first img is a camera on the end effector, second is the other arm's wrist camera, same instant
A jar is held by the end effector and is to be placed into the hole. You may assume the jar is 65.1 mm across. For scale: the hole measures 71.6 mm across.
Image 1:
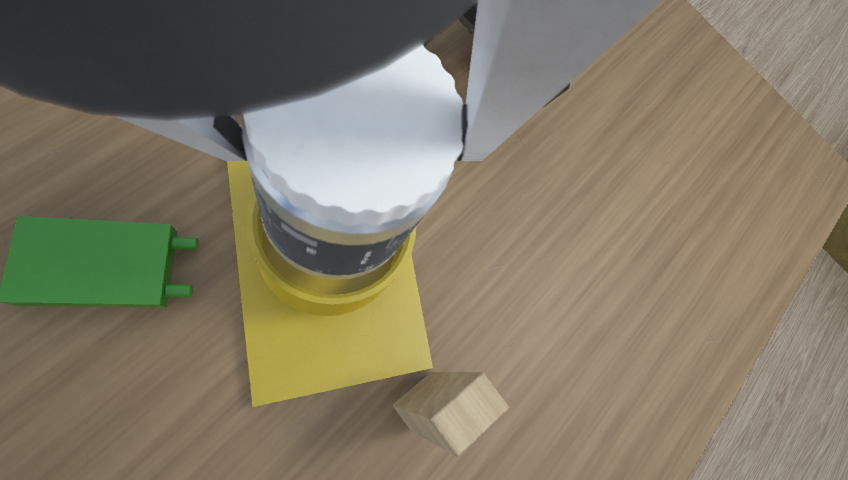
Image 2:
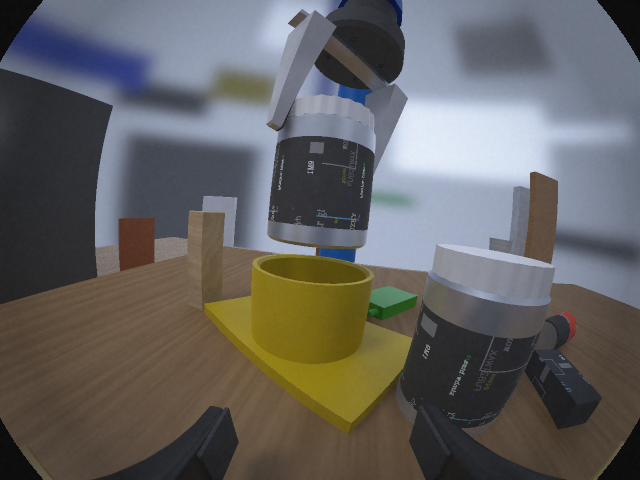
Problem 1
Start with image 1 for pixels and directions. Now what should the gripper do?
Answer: It's lined up and straight, so guide it straight in.

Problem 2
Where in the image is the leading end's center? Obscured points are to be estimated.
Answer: (337, 209)

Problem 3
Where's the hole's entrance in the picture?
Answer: (335, 220)

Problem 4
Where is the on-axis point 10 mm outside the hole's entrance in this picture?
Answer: (336, 214)

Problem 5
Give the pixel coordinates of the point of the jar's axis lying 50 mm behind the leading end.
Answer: (348, 162)

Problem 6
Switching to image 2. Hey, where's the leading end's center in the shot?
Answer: (316, 240)

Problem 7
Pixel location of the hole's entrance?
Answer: (313, 266)

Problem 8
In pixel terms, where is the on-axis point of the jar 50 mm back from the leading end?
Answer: (323, 165)

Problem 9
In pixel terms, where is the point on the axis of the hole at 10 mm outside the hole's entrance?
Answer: (315, 251)

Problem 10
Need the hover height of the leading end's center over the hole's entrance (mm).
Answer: 17.4 mm

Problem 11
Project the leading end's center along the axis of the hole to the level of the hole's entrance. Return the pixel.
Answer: (313, 266)

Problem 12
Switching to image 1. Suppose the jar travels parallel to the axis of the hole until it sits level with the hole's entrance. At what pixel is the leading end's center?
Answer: (335, 220)
